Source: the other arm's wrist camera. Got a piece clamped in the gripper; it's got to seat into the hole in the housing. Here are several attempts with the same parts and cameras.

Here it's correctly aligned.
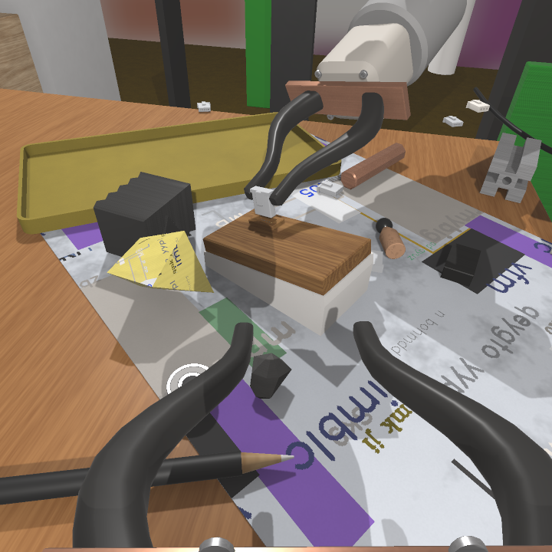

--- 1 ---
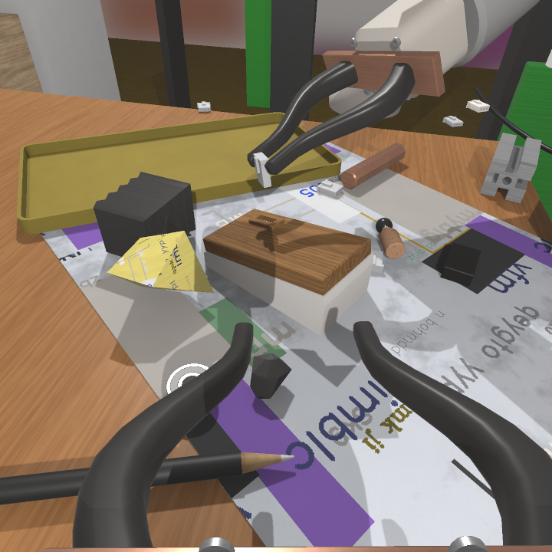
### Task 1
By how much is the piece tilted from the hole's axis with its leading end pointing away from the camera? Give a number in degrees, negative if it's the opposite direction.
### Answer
0.0
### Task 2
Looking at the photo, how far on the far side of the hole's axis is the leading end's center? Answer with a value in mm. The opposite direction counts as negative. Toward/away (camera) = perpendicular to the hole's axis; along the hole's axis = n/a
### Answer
0.2
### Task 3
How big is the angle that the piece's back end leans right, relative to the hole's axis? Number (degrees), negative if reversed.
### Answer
0.0
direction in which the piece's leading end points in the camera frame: [0.12, 0.83, 0.54]
